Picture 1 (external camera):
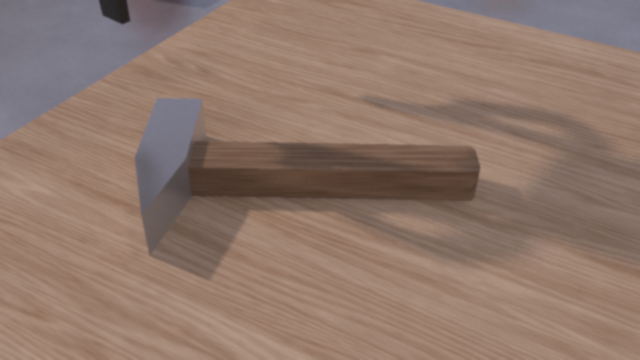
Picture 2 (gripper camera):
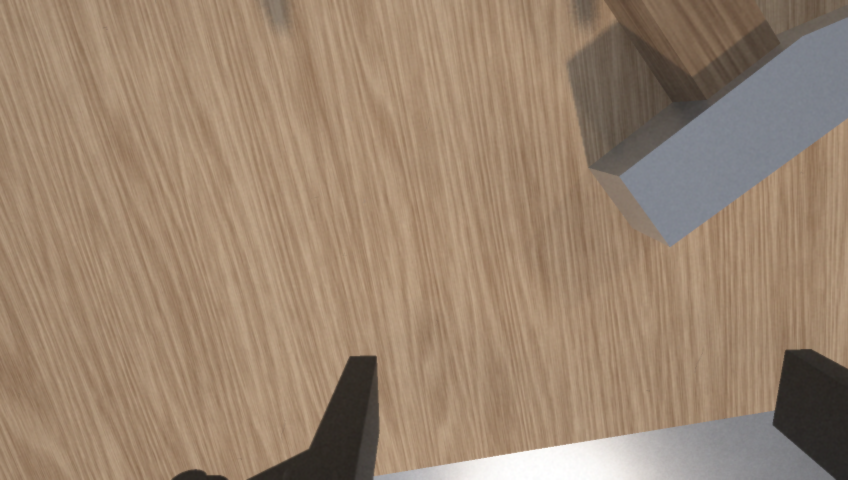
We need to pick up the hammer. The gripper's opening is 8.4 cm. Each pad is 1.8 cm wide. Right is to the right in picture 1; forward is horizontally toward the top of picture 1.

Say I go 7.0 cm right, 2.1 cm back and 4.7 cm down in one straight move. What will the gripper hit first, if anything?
Nothing
